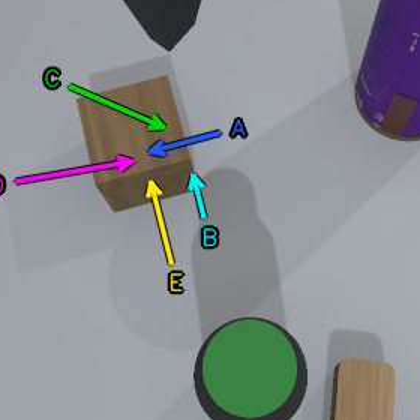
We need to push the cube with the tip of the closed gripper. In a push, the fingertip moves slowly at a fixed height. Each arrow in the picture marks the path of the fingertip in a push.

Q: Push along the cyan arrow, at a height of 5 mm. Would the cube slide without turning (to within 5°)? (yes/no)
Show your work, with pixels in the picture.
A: The push goes from [203, 217] to [193, 175].
In the picture, it goes mostly up.
The center of mass is at [140, 146]. Projected to the push's height, it's at [145, 158].
The push's line passes right of the center of mass.
Pushing up, right of the center of mass, turns it counterclockwise.
Answer: no
